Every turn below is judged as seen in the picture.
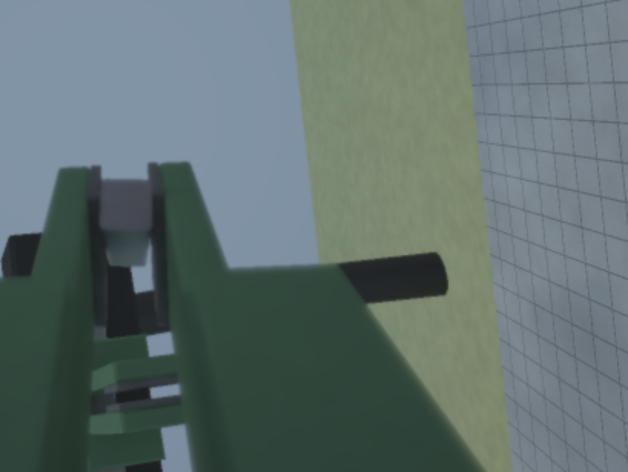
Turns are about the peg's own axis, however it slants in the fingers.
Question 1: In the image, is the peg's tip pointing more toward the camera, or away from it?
away
